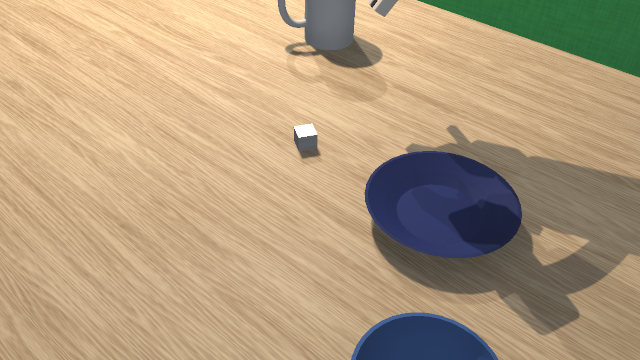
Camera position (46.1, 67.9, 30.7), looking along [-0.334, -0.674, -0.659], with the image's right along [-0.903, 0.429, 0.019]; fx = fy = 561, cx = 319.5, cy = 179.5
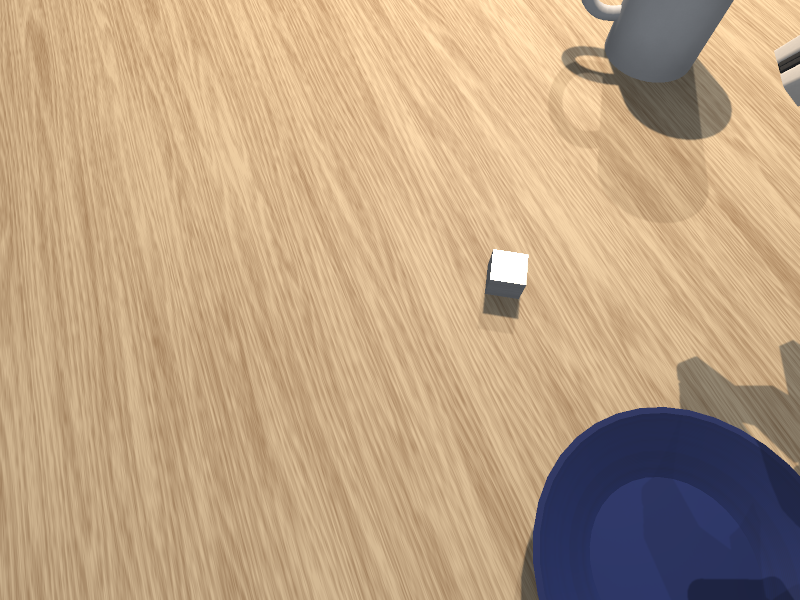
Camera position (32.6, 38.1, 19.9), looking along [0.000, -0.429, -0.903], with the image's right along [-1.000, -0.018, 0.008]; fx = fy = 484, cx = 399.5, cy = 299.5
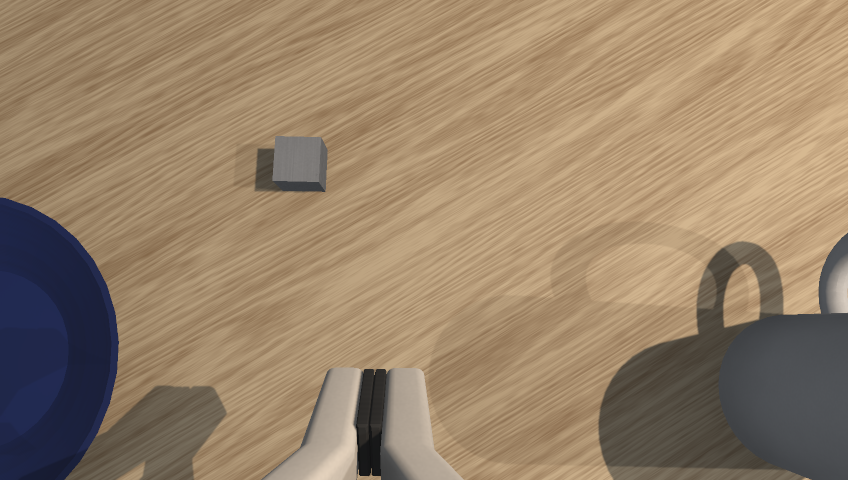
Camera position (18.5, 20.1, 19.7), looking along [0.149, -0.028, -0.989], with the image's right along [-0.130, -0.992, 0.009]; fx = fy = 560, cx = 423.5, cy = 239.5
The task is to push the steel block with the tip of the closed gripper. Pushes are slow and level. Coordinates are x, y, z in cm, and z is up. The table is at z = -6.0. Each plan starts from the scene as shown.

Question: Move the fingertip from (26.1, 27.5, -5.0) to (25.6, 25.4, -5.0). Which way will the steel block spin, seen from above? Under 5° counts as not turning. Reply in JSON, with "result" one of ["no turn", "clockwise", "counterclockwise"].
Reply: {"result": "counterclockwise"}

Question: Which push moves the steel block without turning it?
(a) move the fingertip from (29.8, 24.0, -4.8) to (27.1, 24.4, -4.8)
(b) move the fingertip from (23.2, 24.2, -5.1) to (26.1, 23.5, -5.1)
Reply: (a)
